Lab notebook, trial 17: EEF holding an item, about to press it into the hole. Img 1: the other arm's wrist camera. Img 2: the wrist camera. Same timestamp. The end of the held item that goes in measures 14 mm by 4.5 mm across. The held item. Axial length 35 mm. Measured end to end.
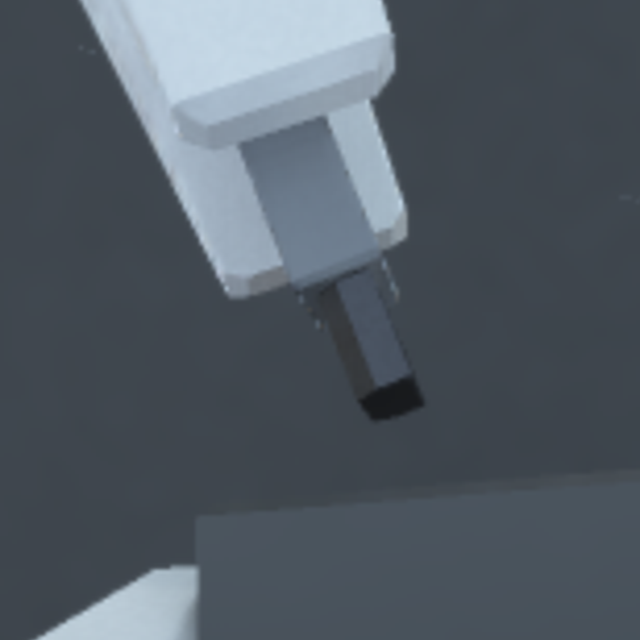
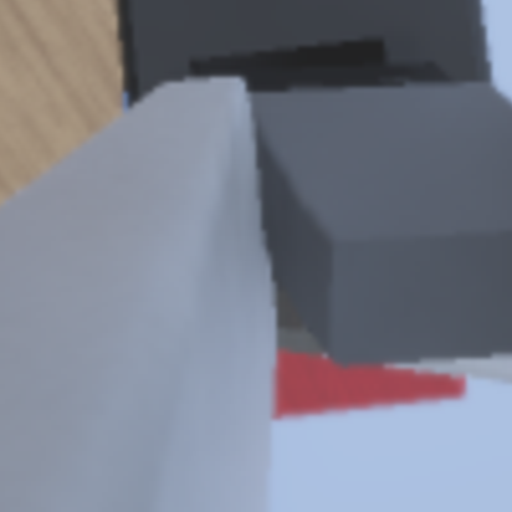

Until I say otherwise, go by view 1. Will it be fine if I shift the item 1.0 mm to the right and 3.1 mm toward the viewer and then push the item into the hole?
No. That move goes the wrong way. Tilt the item's rear end 17° to the right and 10° away from the viewer, pivoting on its leading end. Turn it 6° anticlockwise, as seen from its rear end. Shift the item 1.0 mm to the right and 3.1 mm away from the viewer. Then push it straight in.
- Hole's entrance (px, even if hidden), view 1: (418, 542)
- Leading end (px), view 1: (392, 403)
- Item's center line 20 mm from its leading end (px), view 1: (302, 173)
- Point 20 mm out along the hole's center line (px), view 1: (397, 300)
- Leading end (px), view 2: (336, 97)
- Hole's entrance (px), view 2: (290, 83)
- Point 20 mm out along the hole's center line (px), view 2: (290, 90)
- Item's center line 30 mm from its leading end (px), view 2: (458, 261)
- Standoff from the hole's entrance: 10.0 mm
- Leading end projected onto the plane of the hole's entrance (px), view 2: (333, 93)
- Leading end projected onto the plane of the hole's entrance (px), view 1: (403, 532)
